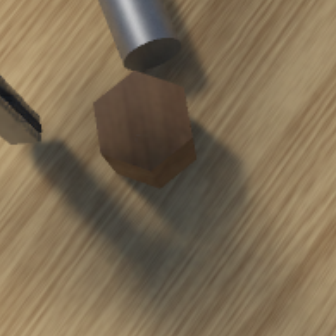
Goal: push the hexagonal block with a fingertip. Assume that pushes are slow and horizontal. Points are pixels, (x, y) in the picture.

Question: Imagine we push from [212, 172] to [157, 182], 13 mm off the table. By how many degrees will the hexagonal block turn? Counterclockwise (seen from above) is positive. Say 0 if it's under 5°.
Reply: -21
